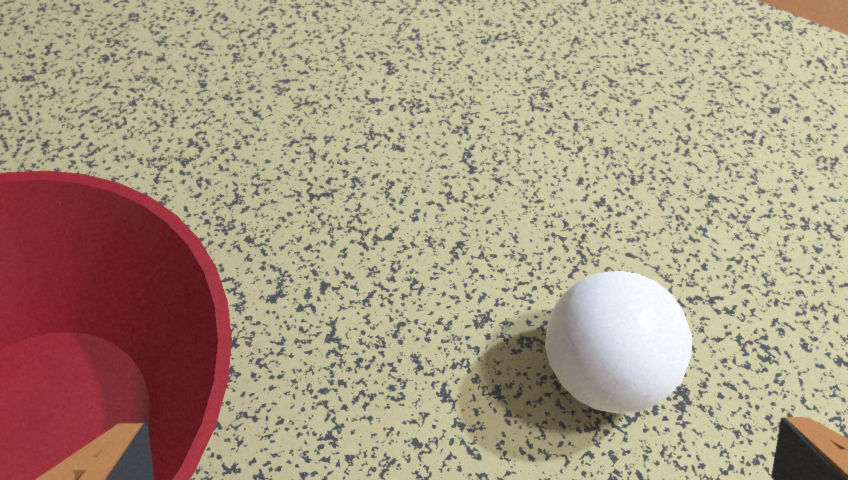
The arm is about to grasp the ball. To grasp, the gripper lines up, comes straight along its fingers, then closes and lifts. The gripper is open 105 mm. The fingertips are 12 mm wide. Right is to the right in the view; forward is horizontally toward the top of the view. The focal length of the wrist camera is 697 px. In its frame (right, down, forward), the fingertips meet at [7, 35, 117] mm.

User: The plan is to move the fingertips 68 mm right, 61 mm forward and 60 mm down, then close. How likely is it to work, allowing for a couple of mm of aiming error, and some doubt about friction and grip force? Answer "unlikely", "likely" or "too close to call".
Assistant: too close to call

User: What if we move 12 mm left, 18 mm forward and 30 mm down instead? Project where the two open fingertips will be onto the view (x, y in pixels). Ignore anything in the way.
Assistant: [155, 412] and [638, 408]

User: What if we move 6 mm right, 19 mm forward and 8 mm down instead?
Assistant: [219, 365] and [761, 362]

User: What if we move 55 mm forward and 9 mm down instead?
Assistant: [218, 215] and [688, 215]
